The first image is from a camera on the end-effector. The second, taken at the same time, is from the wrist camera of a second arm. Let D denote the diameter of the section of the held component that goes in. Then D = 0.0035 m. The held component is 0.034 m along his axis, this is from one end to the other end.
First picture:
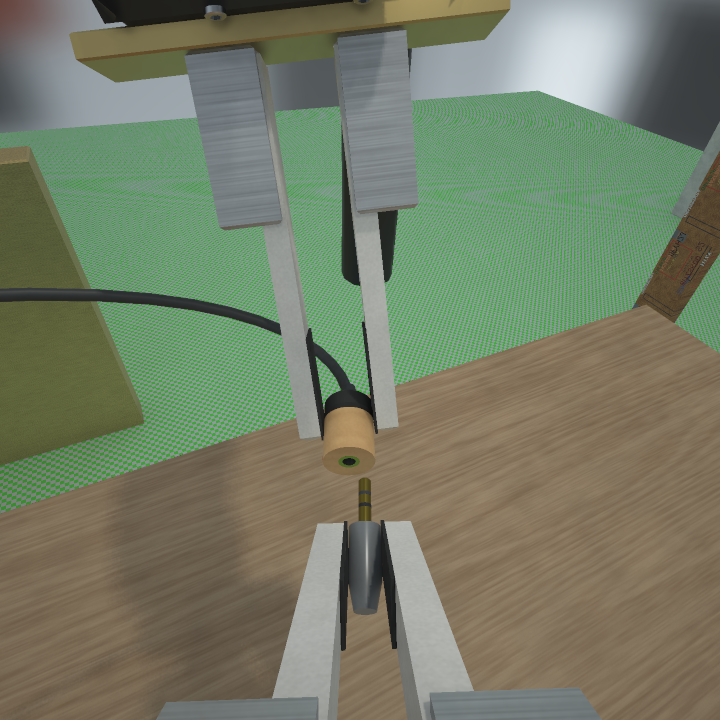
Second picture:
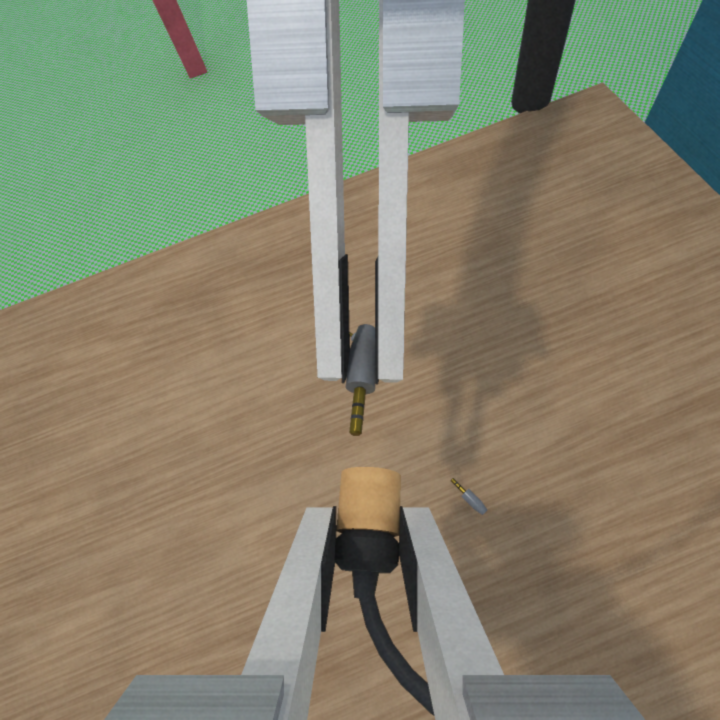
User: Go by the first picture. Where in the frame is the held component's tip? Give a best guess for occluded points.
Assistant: (364, 479)
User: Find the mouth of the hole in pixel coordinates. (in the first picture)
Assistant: (349, 461)
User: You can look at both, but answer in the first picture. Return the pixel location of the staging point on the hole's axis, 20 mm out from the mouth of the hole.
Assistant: (349, 524)
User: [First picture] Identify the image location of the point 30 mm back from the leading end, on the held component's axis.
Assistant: (365, 592)
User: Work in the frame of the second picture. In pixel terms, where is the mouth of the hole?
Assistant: (371, 474)
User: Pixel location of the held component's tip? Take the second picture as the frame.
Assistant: (355, 434)
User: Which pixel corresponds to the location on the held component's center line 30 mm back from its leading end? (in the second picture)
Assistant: (365, 340)
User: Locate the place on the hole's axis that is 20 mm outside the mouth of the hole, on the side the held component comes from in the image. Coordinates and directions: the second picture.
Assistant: (375, 406)
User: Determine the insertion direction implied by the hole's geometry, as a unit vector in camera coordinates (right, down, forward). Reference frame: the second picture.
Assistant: [-0.07, 0.89, -0.46]
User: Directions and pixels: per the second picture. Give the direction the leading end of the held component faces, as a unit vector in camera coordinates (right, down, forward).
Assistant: [-0.09, 0.87, -0.48]
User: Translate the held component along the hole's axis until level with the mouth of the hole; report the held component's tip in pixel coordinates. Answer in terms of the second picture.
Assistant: (352, 468)
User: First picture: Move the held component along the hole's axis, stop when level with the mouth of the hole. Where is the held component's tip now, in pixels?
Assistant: (363, 451)
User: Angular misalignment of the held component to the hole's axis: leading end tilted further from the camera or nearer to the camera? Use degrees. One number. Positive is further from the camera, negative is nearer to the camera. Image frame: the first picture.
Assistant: -1
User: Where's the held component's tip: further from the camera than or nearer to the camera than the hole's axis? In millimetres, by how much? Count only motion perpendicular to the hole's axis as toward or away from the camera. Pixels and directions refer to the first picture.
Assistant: nearer, 5.4 mm
